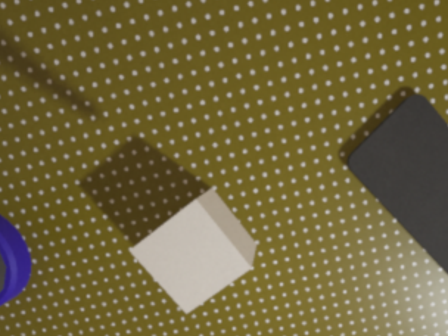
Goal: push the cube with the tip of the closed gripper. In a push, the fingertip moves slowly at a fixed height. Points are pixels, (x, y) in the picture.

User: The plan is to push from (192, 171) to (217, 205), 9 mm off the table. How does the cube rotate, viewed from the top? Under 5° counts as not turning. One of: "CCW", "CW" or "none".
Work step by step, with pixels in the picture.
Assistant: In the picture, it goes mostly down.
The center of mass is at (200, 247). Projected to the push's height, it's at (205, 239).
The push's line passes right of the center of mass.
Pushing down, right of the center of mass, turns it clockwise.
Answer: CW
